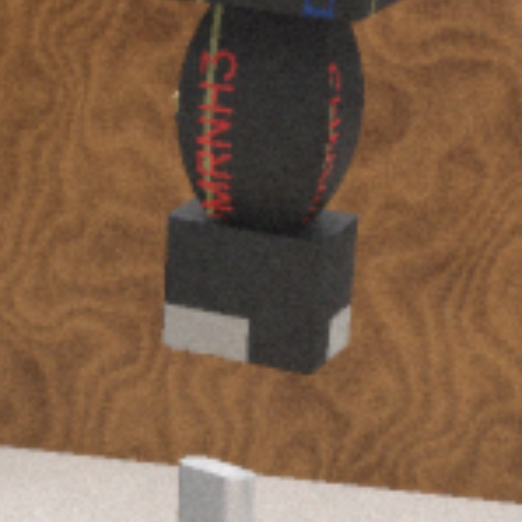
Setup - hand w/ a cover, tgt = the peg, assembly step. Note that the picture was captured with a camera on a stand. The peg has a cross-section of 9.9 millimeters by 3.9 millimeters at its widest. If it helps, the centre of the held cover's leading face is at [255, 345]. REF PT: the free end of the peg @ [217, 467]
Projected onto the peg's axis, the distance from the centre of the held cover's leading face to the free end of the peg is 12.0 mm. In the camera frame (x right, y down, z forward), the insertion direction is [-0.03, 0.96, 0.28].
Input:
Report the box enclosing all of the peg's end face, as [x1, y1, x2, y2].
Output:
[180, 457, 255, 478]
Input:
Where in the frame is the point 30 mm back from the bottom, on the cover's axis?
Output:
[274, 41]
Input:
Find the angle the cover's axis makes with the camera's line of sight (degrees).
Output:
69°
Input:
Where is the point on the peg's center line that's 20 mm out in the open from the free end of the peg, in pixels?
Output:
[226, 266]
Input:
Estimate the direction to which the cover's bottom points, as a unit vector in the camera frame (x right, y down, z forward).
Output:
[-0.03, 0.89, 0.46]
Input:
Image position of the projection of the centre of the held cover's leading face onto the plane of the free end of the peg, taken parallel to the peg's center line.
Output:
[249, 462]
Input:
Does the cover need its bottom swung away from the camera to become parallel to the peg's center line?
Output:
No
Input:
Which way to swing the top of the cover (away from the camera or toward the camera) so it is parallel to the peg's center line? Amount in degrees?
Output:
Away, 11°
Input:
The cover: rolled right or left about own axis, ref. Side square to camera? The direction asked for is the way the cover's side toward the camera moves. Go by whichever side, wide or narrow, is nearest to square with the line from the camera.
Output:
Left
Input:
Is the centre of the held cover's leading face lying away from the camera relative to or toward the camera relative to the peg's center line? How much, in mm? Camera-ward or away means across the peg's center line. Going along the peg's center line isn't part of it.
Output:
Away, 3 mm
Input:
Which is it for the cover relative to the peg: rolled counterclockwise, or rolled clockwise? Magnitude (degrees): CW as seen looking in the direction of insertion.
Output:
Counterclockwise, 28°
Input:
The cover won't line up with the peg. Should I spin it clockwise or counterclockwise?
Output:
Spin it 28° clockwise.
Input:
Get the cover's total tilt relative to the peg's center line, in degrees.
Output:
11°
